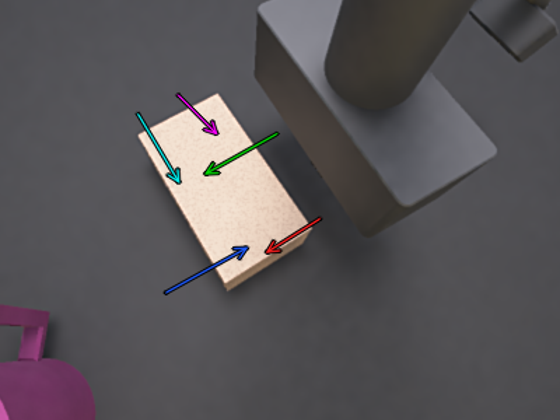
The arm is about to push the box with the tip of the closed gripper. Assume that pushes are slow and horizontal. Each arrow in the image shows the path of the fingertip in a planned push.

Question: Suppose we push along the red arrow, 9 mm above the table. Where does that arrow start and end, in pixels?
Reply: From [320, 218] to [267, 251]

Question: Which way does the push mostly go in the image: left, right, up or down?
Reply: left

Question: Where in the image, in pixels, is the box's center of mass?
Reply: [222, 190]

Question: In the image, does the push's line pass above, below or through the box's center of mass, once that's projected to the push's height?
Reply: Below it

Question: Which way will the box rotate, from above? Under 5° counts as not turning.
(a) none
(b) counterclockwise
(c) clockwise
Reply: c
